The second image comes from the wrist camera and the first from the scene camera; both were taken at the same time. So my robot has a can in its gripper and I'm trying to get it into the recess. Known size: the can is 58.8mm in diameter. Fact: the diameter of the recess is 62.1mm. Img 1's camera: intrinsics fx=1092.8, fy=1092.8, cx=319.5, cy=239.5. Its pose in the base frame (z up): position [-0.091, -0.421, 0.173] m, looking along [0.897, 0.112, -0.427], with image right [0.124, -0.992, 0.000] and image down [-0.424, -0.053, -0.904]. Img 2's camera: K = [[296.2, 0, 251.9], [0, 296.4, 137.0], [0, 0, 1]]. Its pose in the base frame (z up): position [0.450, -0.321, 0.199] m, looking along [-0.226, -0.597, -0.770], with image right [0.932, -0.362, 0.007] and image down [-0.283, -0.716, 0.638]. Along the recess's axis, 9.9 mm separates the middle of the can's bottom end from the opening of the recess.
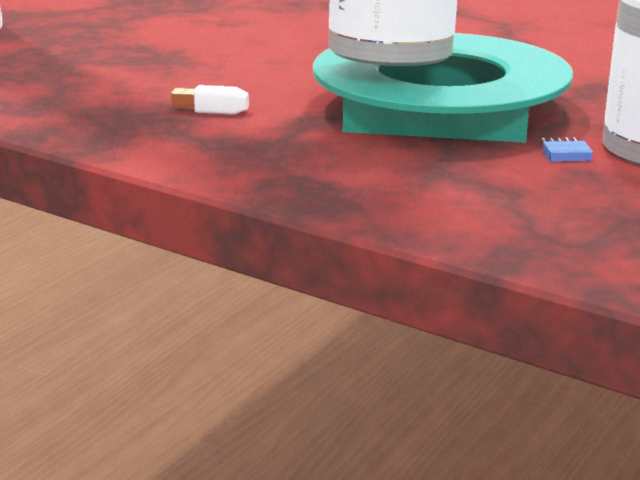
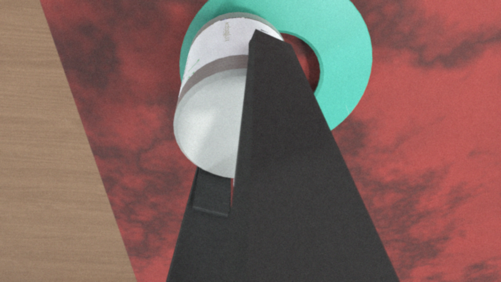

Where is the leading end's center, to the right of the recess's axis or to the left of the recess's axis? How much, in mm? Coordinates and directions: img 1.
left, 25.0 mm
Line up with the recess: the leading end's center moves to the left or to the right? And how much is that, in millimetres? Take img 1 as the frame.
right, 25.0 mm
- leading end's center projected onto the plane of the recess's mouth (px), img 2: (239, 54)
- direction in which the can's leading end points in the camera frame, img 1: [-0.03, 0.92, 0.38]
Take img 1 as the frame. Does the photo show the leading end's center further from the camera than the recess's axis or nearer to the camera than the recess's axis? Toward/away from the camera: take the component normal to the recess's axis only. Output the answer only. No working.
nearer
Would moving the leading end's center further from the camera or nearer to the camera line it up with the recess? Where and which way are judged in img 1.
further
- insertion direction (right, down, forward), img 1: [0.00, 0.90, 0.43]
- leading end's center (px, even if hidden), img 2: (238, 61)
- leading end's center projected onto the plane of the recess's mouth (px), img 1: (389, 72)
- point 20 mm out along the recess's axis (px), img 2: (275, 95)
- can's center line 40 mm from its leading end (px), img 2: (241, 97)
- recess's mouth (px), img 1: (442, 65)
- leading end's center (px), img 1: (390, 52)
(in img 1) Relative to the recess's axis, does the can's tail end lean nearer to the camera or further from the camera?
further
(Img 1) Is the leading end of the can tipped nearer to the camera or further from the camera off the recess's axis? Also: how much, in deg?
nearer, 3°
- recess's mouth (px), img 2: (273, 79)
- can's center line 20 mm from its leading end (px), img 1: (392, 9)
